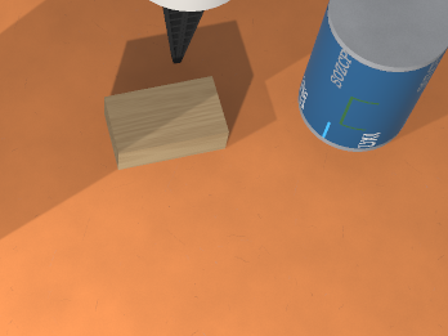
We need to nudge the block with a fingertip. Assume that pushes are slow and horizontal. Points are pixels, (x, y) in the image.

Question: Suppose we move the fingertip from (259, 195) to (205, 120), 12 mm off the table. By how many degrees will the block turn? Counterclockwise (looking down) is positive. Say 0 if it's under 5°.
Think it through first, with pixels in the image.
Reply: In the image, it goes mostly up.
The center of mass is at (165, 122).
The push's line passes right of the center of mass.
Pushing up, right of the center of mass, turns it counterclockwise.
Answer: 22
